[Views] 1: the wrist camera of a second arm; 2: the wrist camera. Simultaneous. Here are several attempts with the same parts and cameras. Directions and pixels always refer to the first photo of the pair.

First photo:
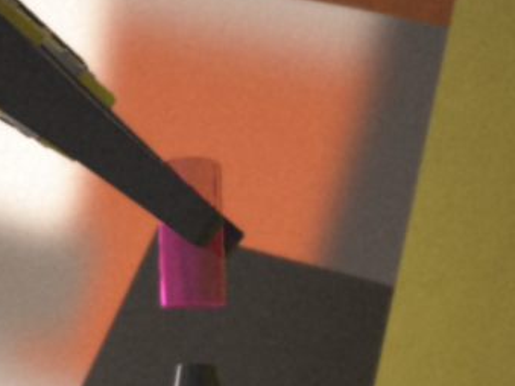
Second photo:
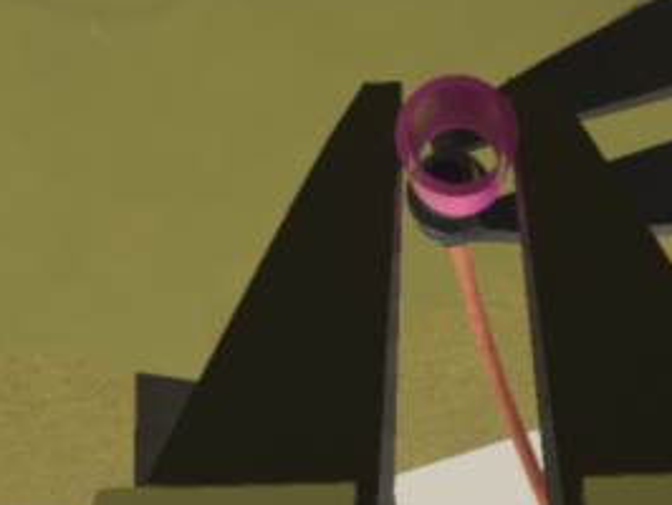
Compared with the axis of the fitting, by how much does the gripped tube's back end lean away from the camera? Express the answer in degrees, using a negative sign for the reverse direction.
0
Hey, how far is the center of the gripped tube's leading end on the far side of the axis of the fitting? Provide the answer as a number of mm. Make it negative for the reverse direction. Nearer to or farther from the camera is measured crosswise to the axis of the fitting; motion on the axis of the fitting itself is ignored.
-2
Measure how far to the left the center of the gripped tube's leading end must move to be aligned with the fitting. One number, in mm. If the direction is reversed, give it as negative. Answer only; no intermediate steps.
0
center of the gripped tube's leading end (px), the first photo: [193, 305]

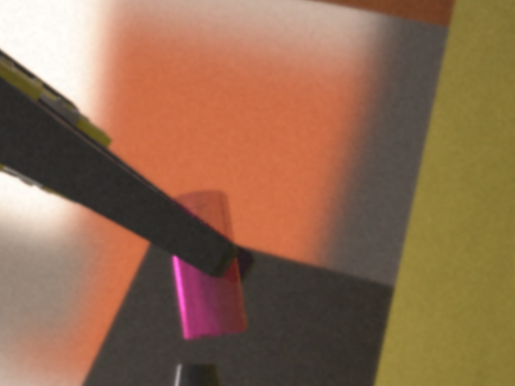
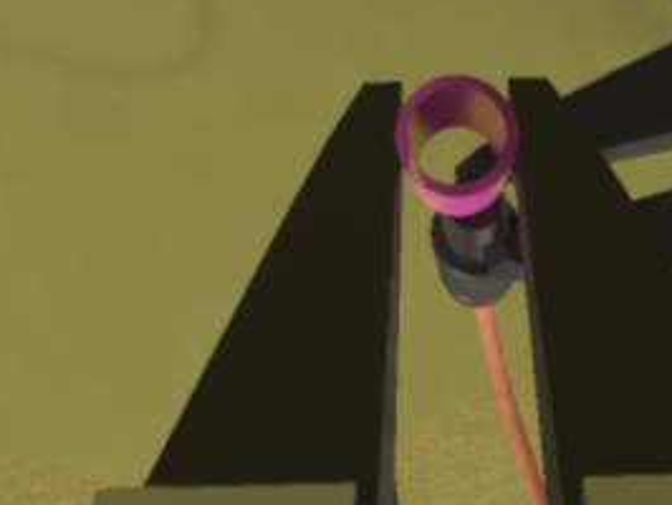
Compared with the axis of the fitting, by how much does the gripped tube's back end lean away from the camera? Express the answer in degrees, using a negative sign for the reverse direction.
1
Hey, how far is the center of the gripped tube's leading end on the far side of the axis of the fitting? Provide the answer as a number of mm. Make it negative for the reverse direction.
1
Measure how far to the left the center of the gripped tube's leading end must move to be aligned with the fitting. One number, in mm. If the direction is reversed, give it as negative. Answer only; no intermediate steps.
4
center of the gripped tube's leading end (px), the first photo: [216, 334]

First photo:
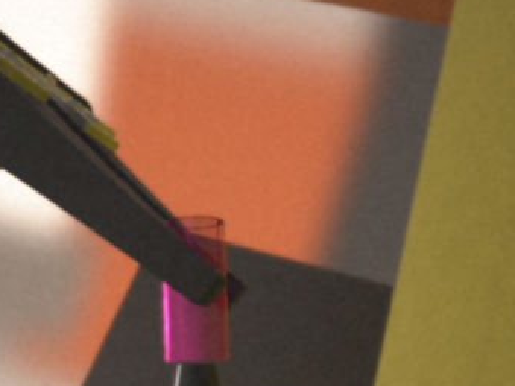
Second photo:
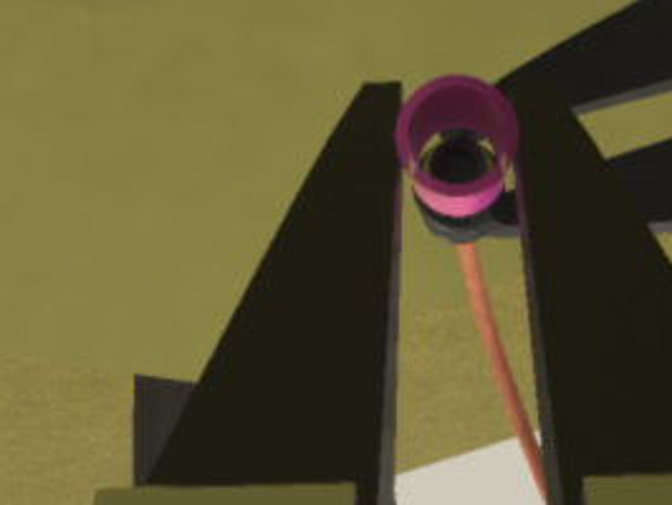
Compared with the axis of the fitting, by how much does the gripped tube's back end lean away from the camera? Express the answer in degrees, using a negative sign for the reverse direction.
0
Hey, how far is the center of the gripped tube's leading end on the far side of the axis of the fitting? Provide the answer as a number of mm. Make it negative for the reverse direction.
0
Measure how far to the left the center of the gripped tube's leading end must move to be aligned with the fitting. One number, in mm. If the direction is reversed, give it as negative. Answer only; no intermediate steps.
0
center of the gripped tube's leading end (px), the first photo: [197, 360]
